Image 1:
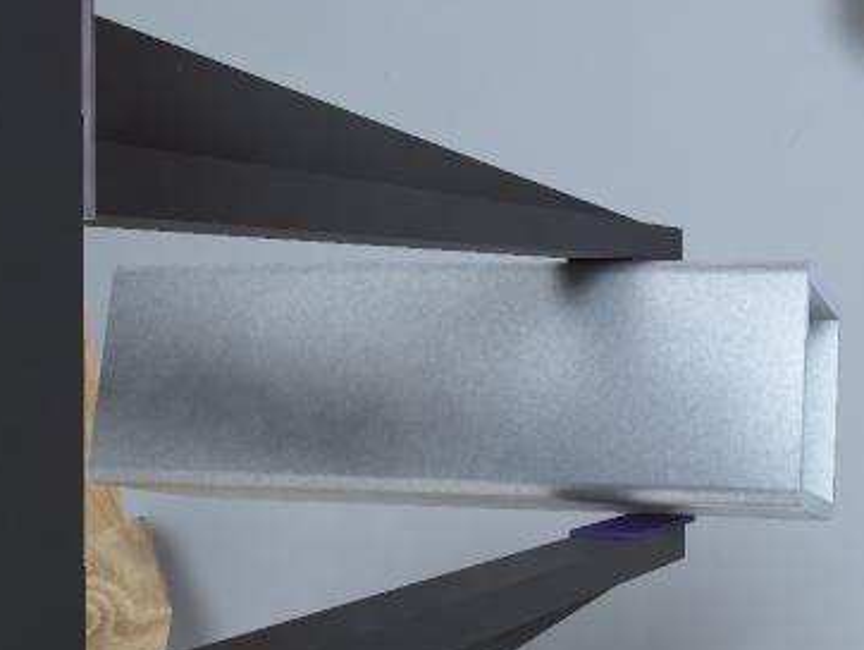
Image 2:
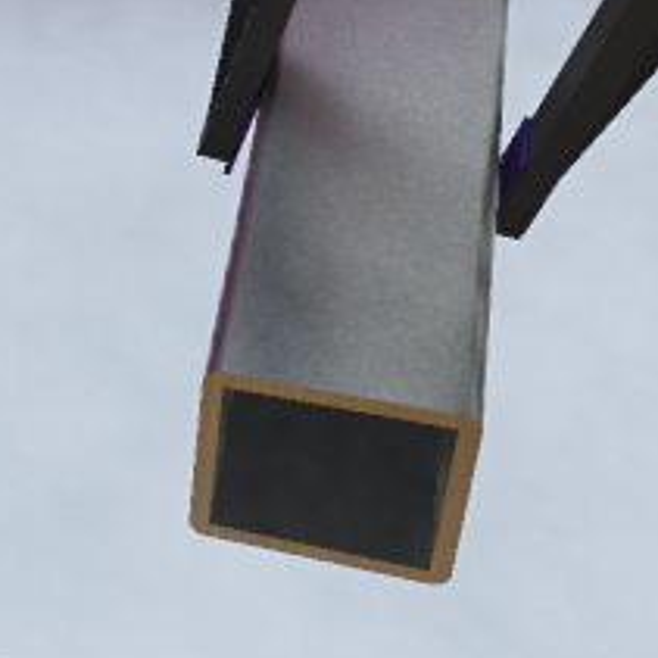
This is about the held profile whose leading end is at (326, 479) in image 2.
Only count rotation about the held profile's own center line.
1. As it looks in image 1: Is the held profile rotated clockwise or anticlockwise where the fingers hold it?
Clockwise
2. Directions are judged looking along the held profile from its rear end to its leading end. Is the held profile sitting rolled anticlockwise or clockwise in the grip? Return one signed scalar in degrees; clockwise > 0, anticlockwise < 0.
11
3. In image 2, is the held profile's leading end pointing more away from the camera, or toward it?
Toward
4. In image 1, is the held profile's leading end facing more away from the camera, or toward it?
Away
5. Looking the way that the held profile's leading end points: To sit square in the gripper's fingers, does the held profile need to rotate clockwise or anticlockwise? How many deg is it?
11° anticlockwise
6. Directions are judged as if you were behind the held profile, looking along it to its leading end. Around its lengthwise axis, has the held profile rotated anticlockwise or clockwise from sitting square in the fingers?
Clockwise
